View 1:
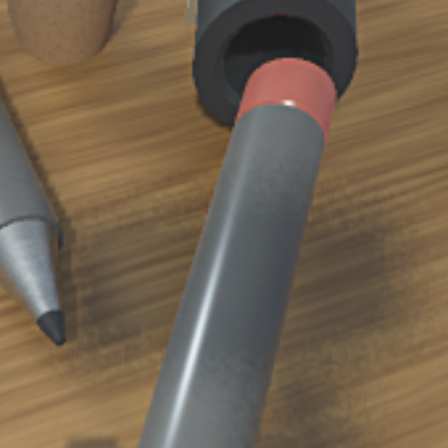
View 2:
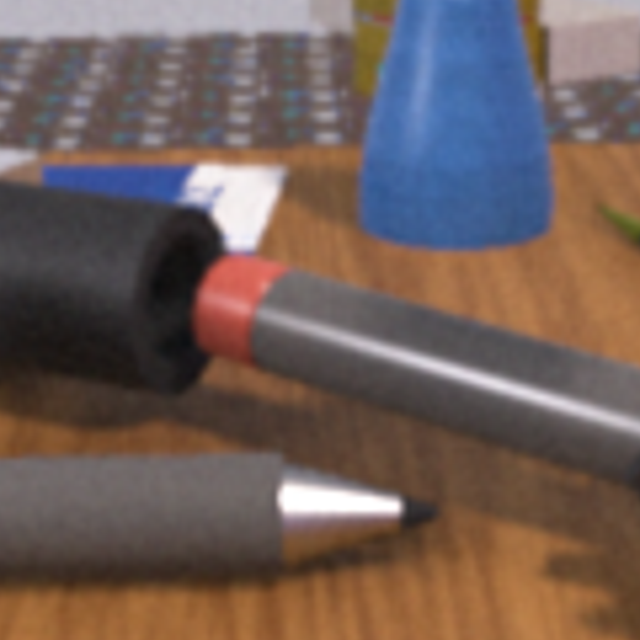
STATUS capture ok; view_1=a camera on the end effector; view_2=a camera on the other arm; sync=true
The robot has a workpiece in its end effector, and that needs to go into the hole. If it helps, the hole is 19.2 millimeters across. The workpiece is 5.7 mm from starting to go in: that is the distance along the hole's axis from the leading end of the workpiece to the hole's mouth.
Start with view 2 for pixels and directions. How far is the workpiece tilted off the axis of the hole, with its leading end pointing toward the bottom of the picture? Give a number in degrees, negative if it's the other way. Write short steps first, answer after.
Leading end at (225, 303)
50 mm back along its center line: (484, 382)
If it were straight, that would be at (513, 349)
The difference has a component of 36.5 px toward the bottom of the picture
At about 6.73 px/mm, that's 36.5 / 6.73 = 5.4 mm
Its rear end leans asin(5.4 / 50) = 6° that way, so its leading end points toward the top of the picture
So: -6
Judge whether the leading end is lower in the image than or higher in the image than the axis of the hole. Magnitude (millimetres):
0.7 mm higher
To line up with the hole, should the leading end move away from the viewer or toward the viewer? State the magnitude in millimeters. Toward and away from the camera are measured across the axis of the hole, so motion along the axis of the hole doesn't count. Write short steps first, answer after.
View 2: leading end at (225, 303), hole at (182, 301)
View 1: leading end at (290, 93), hole at (273, 67)
Let g be the gap along the axis, d the offset away from view 2's camera, and s the offset downward in view 2
s ≈ -0.7 mm
In view 2 it looks 6.7 mm out along the axis: 0.86 g + 0.51 d = 6.7
In view 1 it looks 3.3 mm across the axis (right is positive): 0.81 d - 0.58 s = 3.3
Solving: g = 5.7 mm, d = 3.6 mm
So: 3.6 mm toward
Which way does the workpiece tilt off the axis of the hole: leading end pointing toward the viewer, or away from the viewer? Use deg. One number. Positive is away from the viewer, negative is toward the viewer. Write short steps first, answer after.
If it were straight, the workpiece would be seen about 61° from end-on
It's seen about 53° from end-on
Its rear end leans 61 - 53 = 8° toward the viewer, so its leading end points away from the viewer
So: 8
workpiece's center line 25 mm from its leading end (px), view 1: (263, 193)
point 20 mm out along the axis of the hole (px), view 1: (271, 143)
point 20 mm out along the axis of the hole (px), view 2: (292, 319)
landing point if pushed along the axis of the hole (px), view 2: (194, 299)
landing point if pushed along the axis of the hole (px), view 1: (290, 73)
